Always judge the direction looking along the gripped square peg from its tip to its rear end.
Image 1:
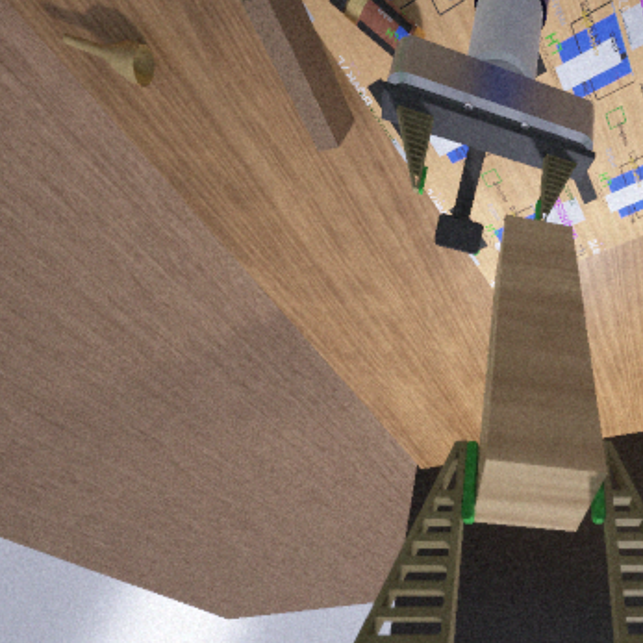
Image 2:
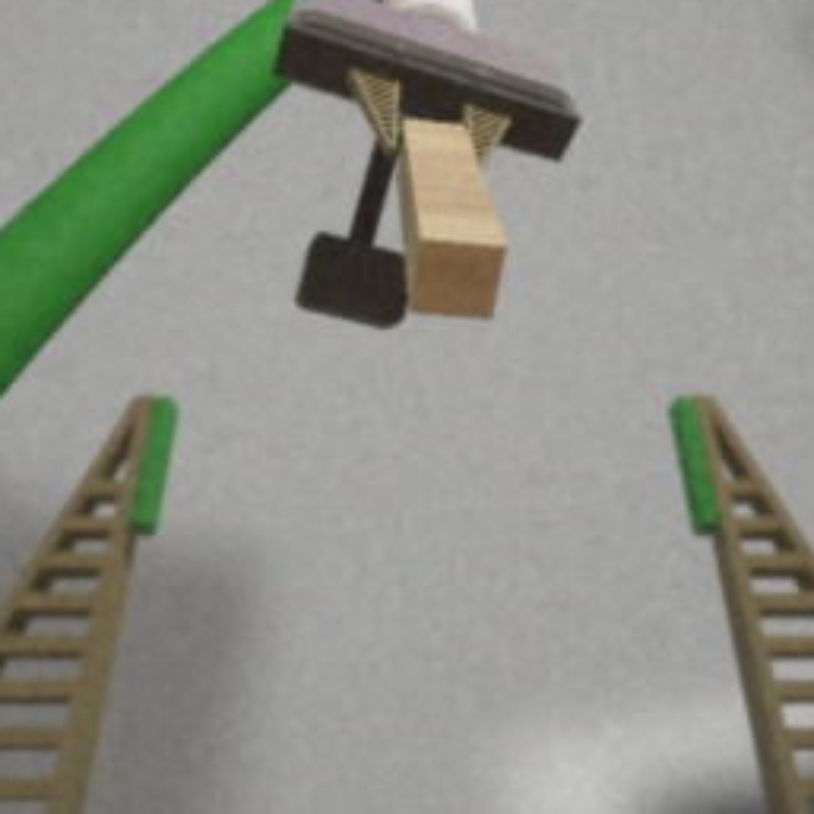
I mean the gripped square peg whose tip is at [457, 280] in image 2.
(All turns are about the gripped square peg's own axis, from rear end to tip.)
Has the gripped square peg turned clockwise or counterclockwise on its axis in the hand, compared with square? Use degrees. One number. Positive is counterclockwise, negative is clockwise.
11.2

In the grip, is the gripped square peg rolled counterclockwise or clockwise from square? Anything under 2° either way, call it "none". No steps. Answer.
counterclockwise
